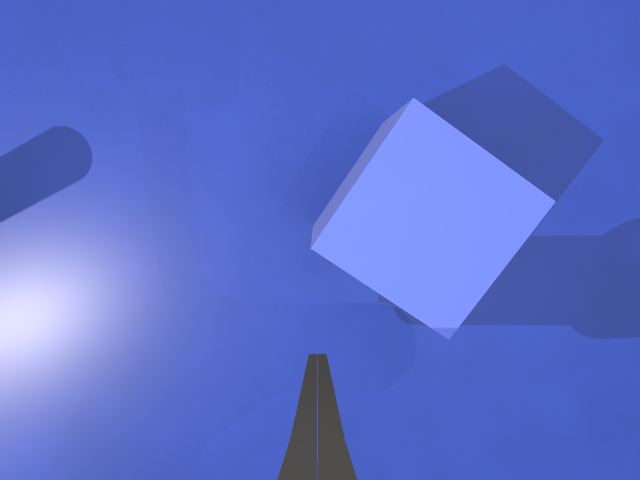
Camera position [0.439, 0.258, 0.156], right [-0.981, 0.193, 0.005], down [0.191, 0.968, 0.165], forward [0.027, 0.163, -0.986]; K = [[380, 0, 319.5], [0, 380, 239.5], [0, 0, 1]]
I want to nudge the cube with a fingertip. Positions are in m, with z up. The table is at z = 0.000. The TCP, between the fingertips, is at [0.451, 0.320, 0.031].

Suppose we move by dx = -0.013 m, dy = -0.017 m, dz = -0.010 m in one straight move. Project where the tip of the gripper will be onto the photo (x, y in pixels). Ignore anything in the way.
[343, 294]

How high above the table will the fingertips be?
0.021 m

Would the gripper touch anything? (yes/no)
no
